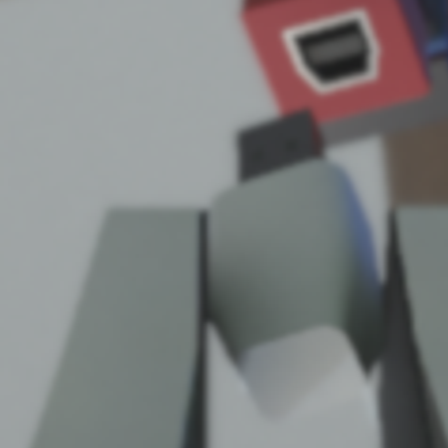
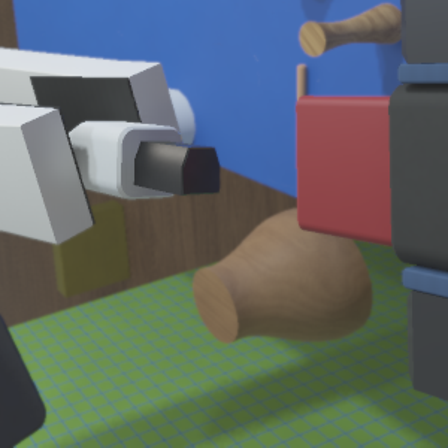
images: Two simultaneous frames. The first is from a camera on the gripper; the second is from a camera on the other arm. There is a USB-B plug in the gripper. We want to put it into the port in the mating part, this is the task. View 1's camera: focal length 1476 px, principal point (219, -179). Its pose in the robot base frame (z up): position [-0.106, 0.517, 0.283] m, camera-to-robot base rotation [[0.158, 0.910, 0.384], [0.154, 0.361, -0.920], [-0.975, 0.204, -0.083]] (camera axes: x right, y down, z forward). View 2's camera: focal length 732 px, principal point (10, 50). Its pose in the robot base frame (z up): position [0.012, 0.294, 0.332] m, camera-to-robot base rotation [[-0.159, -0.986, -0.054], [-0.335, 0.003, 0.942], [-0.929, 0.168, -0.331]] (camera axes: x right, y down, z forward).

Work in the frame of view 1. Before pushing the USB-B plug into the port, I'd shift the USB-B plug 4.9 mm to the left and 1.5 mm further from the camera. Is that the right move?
Not yet. That move goes the wrong way. Tilt the USB-B plug's back end 5° to the left, pivoting on its tip. Move the USB-B plug 4.9 mm to the right and 1.5 mm further from the camera. Then push it straight in.
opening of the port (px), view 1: (335, 53)
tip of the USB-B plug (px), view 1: (285, 145)
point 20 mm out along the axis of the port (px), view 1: (333, 159)
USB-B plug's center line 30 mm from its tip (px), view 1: (300, 359)
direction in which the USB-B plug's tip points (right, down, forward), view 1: [0.00, -0.39, 0.92]
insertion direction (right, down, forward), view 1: [0.08, -0.40, 0.91]
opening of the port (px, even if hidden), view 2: (336, 159)
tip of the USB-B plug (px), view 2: (202, 171)
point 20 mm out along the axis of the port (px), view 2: (220, 149)
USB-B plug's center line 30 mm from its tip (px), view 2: (91, 152)
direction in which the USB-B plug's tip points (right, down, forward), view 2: [0.48, -0.03, -0.88]
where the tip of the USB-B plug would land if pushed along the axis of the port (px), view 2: (318, 185)
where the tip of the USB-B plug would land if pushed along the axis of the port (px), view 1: (293, 39)
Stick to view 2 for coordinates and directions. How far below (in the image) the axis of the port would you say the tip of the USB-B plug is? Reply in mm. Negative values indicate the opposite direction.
3.6
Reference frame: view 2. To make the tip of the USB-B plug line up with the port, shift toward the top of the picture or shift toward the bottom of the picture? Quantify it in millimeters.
up, 3.6 mm
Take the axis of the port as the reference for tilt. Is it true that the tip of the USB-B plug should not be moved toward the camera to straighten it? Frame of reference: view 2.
Yes
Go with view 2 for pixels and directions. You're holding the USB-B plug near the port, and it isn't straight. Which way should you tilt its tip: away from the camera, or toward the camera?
away
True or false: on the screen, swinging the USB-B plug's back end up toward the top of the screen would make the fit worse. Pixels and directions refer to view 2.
True
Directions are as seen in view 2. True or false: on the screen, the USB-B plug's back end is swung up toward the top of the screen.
True
